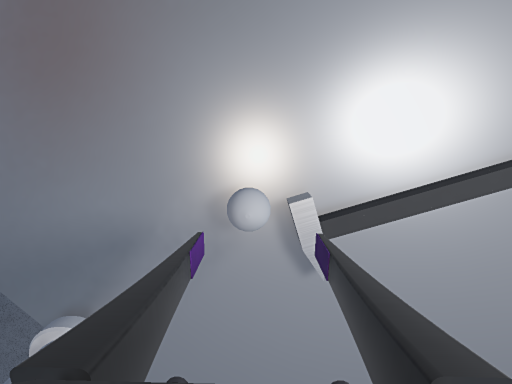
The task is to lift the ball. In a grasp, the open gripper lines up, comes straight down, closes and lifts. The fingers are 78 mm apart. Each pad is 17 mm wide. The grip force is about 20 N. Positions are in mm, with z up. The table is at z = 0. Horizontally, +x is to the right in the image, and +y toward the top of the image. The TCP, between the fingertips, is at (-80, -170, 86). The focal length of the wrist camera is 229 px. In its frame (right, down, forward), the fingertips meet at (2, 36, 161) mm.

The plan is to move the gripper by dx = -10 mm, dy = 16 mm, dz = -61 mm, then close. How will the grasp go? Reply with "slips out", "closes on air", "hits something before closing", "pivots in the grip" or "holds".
holds
